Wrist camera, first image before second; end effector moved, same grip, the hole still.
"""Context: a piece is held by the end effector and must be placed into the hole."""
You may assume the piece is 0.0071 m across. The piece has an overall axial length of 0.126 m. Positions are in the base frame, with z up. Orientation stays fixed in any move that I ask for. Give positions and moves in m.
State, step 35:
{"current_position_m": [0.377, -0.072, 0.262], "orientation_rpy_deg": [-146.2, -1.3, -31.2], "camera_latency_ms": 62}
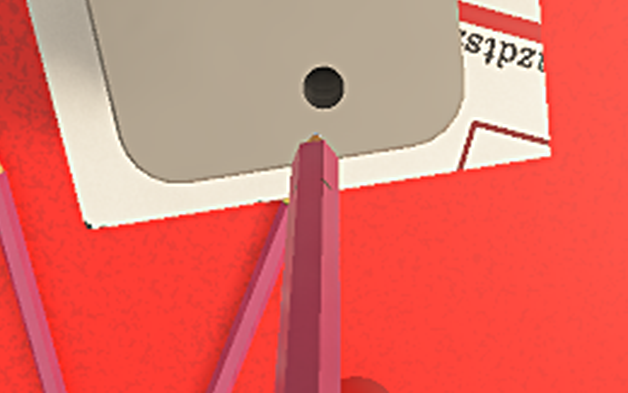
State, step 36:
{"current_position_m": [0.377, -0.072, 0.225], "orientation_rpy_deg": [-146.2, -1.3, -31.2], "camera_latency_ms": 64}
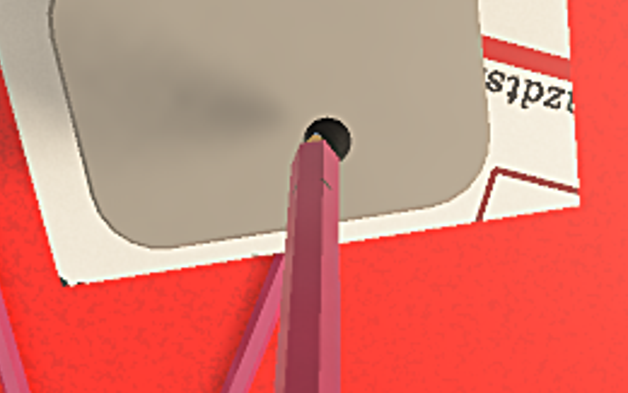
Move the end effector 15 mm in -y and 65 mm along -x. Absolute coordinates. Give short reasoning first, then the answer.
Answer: Now at [0.377, -0.072, 0.225]
Move by [-0.065, -0.015, 0.000]
x: 0.377 - 0.065 = 0.312
y: -0.072 - 0.015 = -0.087
z: 0.225 + 0.000 = 0.225
Answer: [0.312, -0.087, 0.225]
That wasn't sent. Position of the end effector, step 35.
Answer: [0.377, -0.072, 0.262]
